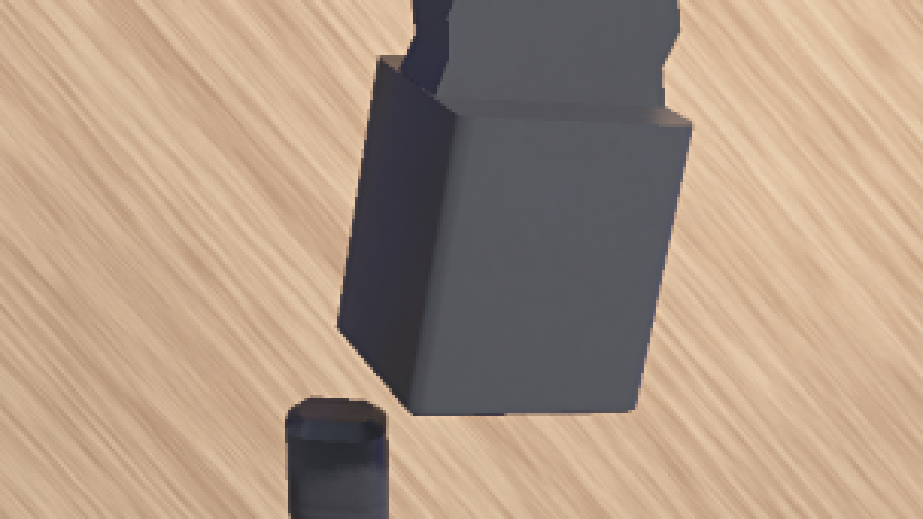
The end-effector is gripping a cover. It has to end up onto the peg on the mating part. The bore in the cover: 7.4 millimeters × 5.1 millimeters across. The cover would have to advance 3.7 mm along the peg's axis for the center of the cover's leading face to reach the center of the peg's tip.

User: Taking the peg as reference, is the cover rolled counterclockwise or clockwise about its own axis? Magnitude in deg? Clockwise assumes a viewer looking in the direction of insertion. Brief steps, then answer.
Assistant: Across its leading end, its midline runs from (367, 370) to (589, 368)
Matched to the peg, that would run from (359, 347) to (604, 391)
So it's rolled about 26° counterclockwise
Final answer: counterclockwise, 26°
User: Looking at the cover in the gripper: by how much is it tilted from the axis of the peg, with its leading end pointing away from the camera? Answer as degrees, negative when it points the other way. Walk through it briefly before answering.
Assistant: If it were straight, the cover would be seen about 56° from end-on
It's seen about 68° from end-on
Its tail end leans 68 - 56 = 12° farther from the camera, so its leading end points closer to the camera
Final answer: -12
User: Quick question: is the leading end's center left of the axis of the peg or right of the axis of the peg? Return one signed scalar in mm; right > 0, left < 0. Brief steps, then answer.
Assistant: Leading end at (481, 369), peg at (336, 409)
Gap along the axis ≈ 3.7 mm
Pushed straight on, it lands at (480, 413)
Its miss has a component of 144.3 px right
Scale that way ≈ 14.47 px/mm
Offset = 144.3 / 14.47 = 10.0 mm
Final answer: 10.0
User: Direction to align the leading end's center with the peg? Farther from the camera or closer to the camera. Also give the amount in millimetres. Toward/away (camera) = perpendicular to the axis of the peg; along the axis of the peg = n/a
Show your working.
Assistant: Leading end at (481, 369), peg at (336, 409)
Gap along the axis ≈ 3.7 mm
Pushed straight on, it lands at (480, 413)
Its miss has a component of 2.9 px closer to the camera
Scale that way ≈ 8.56 px/mm
Offset = 2.9 / 8.56 = 0.3 mm
Final answer: farther, 0.3 mm
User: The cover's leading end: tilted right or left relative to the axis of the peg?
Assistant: left
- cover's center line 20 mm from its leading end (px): (531, 88)
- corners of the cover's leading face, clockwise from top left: (330, 326), (543, 326), (641, 414), (408, 418)
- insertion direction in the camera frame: [0.05, 0.90, 0.44]
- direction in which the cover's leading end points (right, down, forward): [-0.13, 0.96, 0.27]
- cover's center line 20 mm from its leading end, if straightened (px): (485, 106)
